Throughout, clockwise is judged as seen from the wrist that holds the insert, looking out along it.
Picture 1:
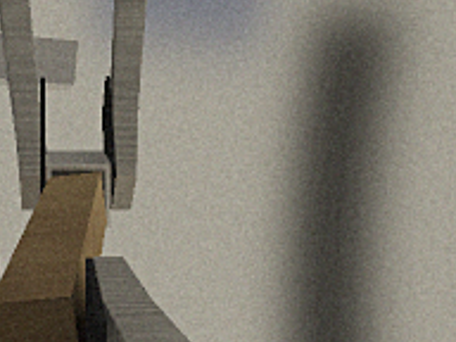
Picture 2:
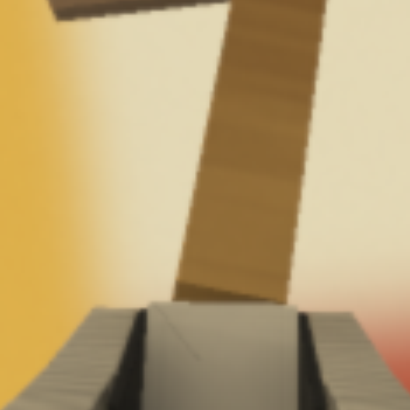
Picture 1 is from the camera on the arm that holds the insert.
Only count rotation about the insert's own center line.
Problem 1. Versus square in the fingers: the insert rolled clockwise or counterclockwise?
Counterclockwise
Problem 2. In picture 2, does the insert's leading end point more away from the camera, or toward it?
Toward
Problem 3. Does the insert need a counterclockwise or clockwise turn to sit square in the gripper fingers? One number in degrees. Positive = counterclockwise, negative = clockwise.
-8
